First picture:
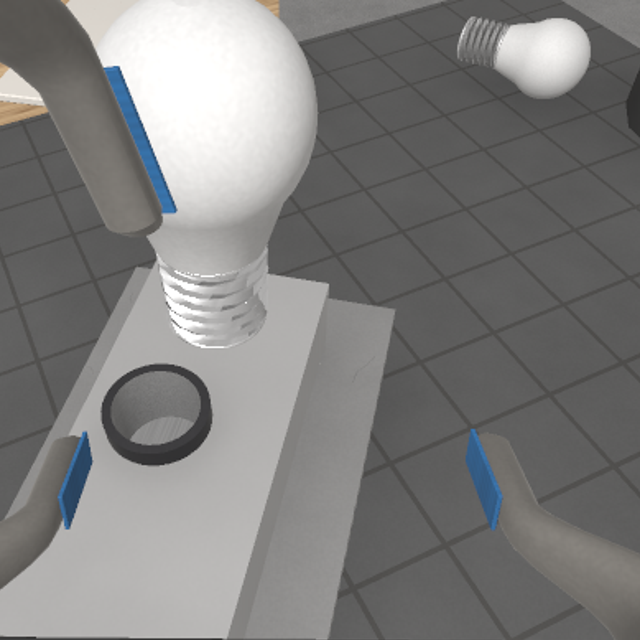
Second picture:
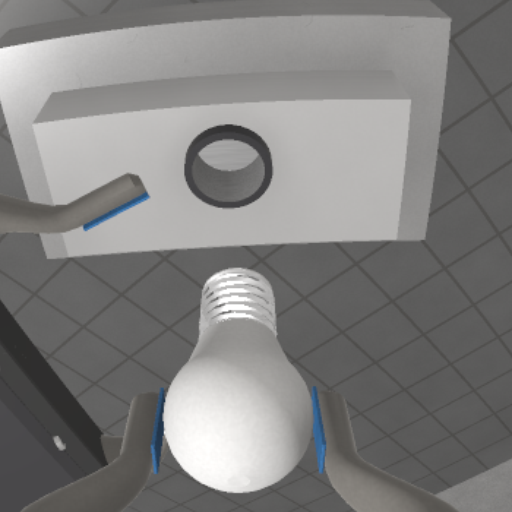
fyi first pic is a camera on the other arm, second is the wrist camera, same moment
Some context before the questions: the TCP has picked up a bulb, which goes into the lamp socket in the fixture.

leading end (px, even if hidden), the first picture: (217, 313)
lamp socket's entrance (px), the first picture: (155, 406)
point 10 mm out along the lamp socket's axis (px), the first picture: (147, 376)
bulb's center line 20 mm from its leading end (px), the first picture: (209, 217)
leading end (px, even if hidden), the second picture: (237, 293)
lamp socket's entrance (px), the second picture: (228, 171)
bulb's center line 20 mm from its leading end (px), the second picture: (238, 358)
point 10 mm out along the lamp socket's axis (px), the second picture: (228, 191)
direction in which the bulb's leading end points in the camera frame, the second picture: [0.03, -0.74, 0.67]
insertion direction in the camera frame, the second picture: [0.03, -0.72, 0.69]
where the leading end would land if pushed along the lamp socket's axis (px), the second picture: (236, 221)
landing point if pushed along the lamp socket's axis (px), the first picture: (229, 417)
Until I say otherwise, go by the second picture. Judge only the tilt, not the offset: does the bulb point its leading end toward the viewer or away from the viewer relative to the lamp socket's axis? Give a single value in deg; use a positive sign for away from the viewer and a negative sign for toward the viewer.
-1
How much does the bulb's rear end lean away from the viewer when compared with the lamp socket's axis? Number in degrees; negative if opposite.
1
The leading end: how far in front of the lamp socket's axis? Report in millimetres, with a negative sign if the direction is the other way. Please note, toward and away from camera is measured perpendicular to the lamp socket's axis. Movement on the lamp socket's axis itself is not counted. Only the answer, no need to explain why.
-15.2
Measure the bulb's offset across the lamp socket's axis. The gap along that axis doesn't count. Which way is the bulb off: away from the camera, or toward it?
away
